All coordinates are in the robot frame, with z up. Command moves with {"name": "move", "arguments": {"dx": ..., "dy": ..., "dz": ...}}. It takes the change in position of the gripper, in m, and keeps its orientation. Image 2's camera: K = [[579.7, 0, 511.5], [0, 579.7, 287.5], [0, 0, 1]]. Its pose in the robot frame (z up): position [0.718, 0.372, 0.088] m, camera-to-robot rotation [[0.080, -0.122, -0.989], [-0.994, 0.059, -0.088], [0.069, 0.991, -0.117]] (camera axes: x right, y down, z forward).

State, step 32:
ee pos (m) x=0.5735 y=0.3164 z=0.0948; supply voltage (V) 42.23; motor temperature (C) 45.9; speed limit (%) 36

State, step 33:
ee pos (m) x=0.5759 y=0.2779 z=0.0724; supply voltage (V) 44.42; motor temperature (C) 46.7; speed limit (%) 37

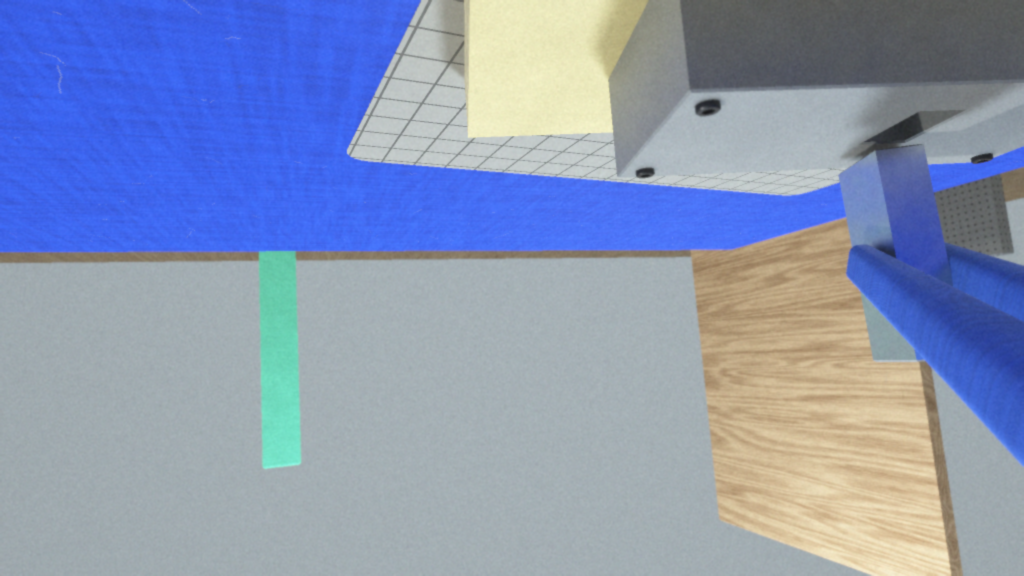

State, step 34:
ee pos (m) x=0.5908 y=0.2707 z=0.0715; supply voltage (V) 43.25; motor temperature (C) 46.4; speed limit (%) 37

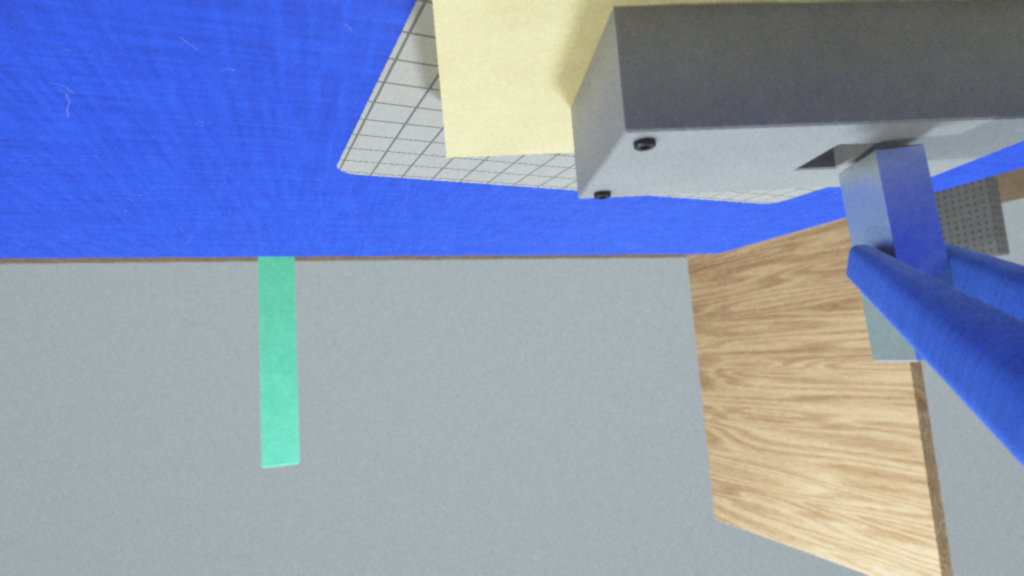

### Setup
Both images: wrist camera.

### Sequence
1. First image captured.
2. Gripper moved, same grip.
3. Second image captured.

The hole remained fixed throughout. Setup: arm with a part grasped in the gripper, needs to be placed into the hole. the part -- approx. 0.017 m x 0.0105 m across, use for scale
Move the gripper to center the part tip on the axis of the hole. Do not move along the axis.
{"name": "move", "arguments": {"dx": -0.0028, "dy": 0.0081, "dz": 0.0000}}

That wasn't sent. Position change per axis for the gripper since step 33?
x=0.0149 y=-0.0072 z=-0.0009

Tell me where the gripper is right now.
x=0.5908 y=0.2707 z=0.0715

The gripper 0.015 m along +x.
{"name": "move", "arguments": {"dx": 0.0150, "dy": 0.0000, "dz": 0.0000}}
